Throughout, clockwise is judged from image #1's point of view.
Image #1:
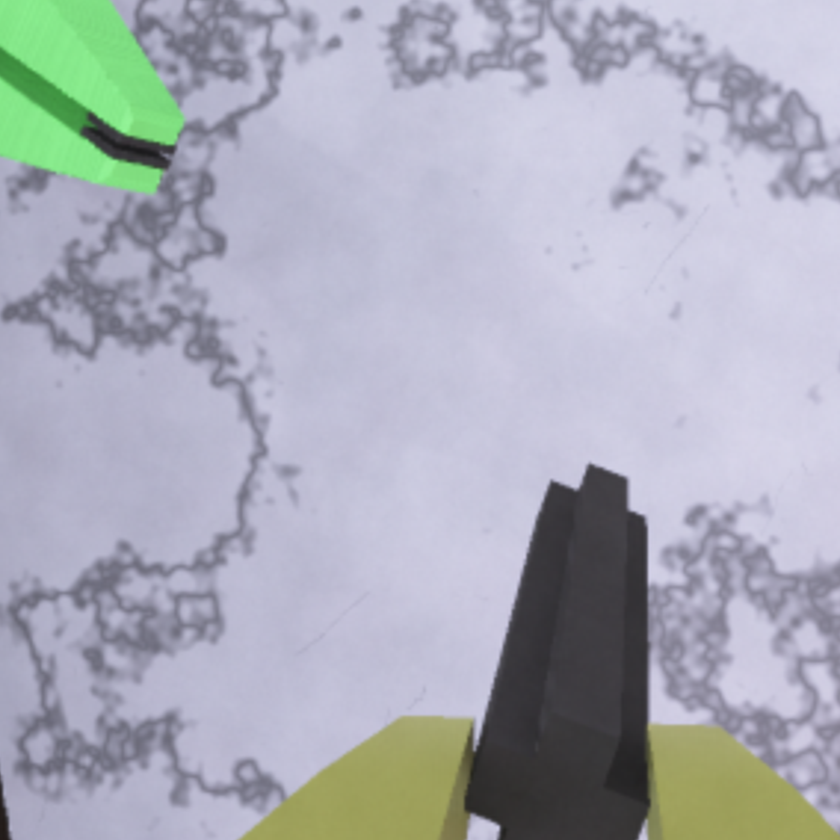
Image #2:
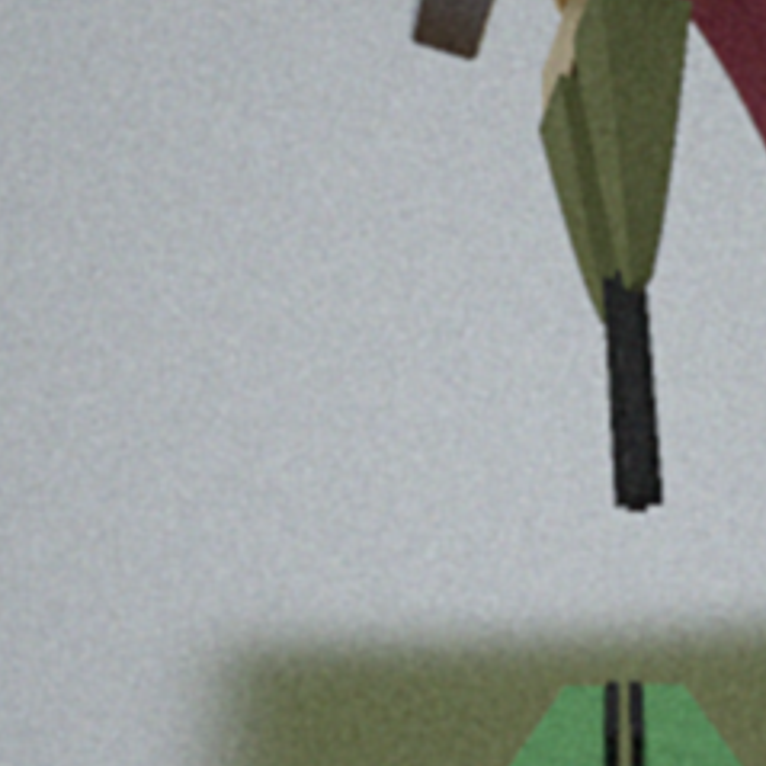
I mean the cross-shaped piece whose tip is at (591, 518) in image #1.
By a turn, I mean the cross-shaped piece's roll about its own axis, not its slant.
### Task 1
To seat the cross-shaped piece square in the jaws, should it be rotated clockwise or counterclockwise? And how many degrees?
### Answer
Counterclockwise, 19°
